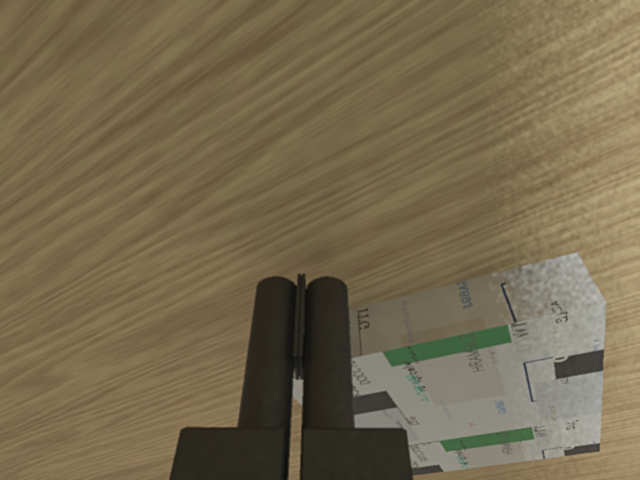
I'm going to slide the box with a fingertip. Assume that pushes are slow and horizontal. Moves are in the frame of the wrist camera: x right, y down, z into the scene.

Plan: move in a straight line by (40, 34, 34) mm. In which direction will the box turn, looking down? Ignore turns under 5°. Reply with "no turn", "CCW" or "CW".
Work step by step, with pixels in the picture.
The push goes from (302, 287) to (404, 362).
In the picture, it goes mostly right.
The center of mass is at (453, 396). Projected to the push's height, it's at (454, 402).
The push's line passes through the center of mass.
Pushing right, through the center of mass, slides it with almost no turn.
Answer: no turn
